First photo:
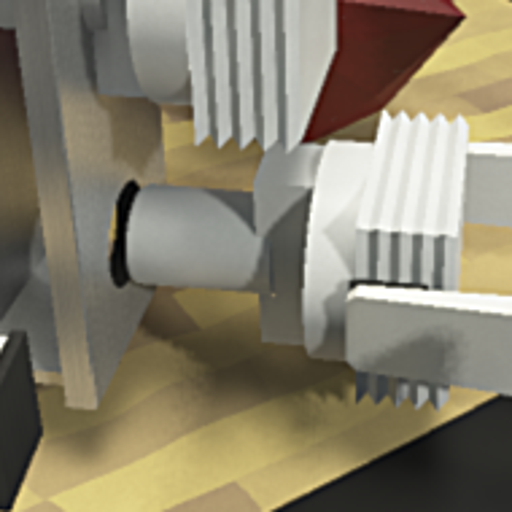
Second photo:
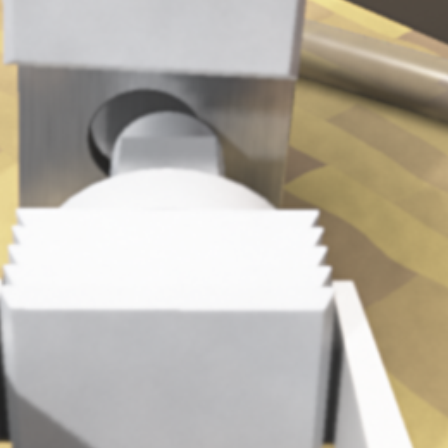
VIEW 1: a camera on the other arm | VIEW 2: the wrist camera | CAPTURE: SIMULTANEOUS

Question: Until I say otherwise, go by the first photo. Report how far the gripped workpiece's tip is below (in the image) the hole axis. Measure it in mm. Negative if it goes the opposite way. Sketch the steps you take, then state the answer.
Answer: Tip at [141, 232], hole at [127, 233]
Gap along the axis ≈ 1.5 mm
Pushed straight in, it lands at [134, 232]
Its miss has a component of 2.0 px up in the image
Scale that way ≈ 5.08 px/mm
Offset = 2.0 / 5.08 = 0.4 mm
Final answer: -0.4

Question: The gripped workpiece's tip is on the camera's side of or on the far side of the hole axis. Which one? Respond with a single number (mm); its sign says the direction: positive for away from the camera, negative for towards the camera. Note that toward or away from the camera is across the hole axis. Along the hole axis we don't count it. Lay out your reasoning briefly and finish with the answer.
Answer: The first photo: tip at [141, 232], hole at [127, 233]
The second photo: tip at [167, 157], hole at [145, 140]
Let g be the gap along the axis, d the offset away from the first photo's camera, and s the offset downward in the first photo
s ≈ -0.4 mm
In the first photo it looks 2.9 mm out along the axis: 0.95 g + 0.3 d = 2.9
In the second photo it looks 4.2 mm across the axis (right is positive): 0.81 d - 0.59 s = 4.2
Solving: g = 1.5 mm, d = 4.9 mm
Final answer: 4.9
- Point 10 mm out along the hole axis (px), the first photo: [176, 237]
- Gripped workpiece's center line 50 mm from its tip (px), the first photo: [387, 252]
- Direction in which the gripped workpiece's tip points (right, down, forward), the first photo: [-0.99, -0.07, 0.08]
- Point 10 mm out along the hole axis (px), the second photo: [144, 170]
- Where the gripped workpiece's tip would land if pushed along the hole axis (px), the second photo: [167, 153]
